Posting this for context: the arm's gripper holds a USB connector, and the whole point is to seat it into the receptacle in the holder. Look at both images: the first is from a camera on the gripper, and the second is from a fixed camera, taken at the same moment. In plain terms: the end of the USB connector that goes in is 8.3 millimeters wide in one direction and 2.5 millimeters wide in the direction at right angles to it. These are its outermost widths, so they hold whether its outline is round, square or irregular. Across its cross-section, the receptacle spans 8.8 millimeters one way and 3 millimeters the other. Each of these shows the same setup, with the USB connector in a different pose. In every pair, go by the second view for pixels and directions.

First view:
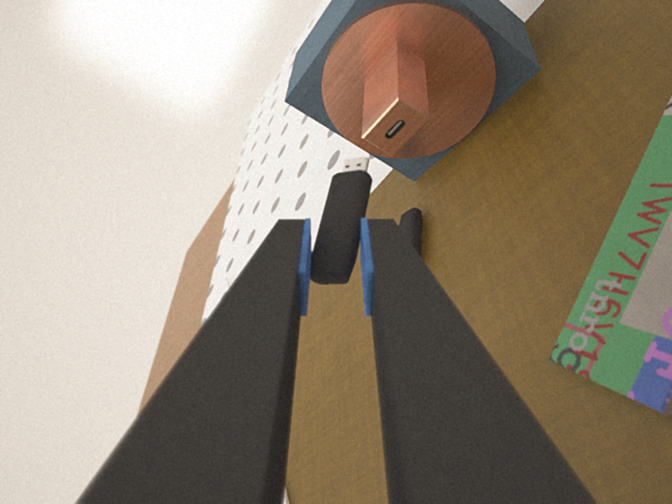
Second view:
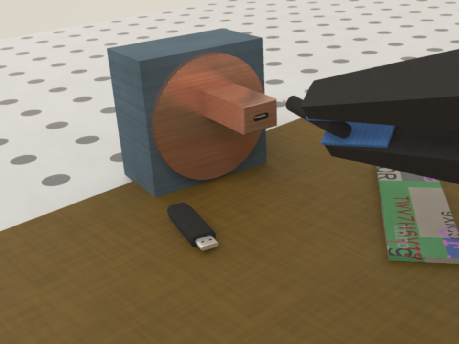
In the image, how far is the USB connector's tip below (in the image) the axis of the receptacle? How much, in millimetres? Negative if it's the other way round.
-11

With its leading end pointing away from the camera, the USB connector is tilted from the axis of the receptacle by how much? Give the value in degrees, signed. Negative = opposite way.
11

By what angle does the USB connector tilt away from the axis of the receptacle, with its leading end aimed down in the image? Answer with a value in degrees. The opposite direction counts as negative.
-4

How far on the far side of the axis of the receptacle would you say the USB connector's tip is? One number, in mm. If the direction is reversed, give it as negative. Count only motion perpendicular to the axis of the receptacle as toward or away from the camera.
-8

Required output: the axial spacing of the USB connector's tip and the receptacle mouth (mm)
24

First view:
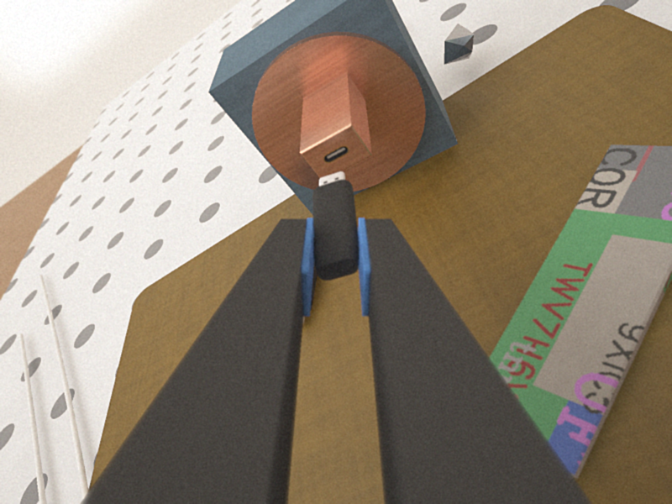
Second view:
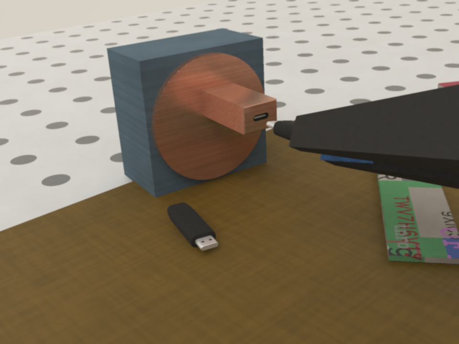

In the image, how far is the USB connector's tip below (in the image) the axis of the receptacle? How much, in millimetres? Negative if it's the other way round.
1

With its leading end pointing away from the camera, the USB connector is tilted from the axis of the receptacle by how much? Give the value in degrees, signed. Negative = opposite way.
-1

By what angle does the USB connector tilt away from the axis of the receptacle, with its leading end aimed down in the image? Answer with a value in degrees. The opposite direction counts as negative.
2

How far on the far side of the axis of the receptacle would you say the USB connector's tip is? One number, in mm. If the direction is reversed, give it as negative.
-1

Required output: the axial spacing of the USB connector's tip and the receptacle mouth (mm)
12
